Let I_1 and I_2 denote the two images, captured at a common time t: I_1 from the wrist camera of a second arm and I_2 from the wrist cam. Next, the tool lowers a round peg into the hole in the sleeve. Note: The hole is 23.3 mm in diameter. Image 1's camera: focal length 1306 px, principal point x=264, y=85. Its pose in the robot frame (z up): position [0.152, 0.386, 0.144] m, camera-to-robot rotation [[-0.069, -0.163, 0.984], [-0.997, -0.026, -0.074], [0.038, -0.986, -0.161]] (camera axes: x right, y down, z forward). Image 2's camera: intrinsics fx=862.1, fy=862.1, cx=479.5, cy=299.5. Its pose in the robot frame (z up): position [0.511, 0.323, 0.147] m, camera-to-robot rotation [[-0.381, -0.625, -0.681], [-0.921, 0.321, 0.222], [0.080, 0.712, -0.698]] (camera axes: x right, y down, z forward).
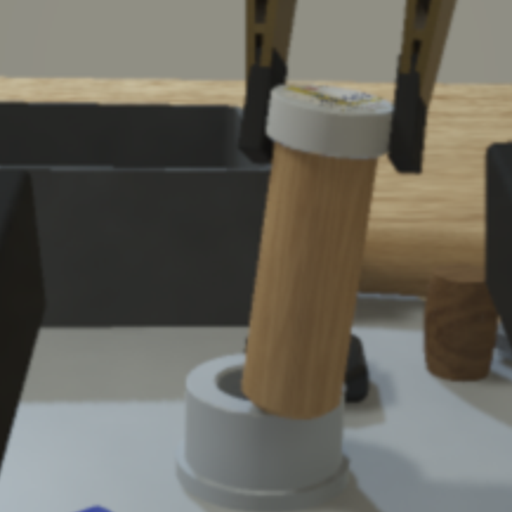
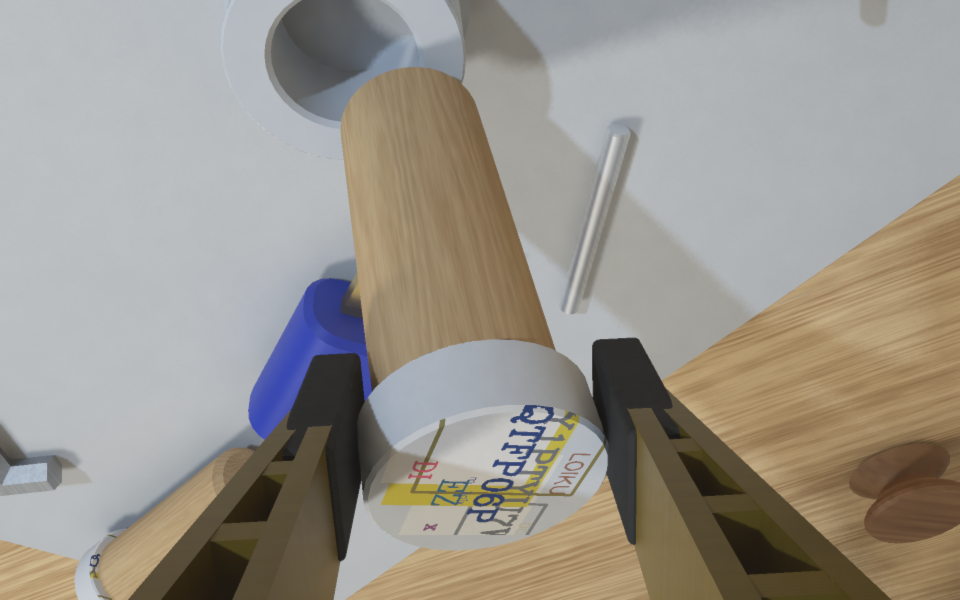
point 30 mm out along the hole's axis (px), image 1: x=270, y=261
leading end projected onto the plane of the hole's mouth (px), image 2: x=409, y=118
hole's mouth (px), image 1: x=265, y=381
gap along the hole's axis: 1 mm
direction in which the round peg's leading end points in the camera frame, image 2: [-0.18, -0.70, 0.69]
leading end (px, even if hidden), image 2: x=409, y=122
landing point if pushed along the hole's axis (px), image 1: x=289, y=405
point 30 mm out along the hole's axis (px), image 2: x=338, y=179
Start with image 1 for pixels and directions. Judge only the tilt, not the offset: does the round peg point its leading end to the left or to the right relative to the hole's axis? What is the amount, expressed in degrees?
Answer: left, 5.5°
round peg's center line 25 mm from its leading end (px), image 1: x=304, y=298
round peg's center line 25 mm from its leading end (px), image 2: x=430, y=217
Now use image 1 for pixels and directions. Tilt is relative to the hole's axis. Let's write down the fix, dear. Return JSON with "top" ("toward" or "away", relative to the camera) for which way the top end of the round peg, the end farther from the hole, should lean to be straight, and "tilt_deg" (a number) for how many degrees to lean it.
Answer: {"top": "away", "tilt_deg": 1.8}
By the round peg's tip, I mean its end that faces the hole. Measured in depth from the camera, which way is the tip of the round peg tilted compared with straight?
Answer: Away from the camera
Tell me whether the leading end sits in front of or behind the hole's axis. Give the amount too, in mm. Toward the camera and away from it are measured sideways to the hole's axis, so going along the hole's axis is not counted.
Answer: in front, 13 mm
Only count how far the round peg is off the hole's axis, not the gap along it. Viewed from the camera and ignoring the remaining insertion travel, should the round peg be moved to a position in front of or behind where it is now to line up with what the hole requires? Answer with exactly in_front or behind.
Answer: behind
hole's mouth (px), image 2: x=345, y=63
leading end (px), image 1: x=289, y=400
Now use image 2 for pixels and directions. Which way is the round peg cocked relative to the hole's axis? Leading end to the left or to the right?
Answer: left
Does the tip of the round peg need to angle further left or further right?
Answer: Further right
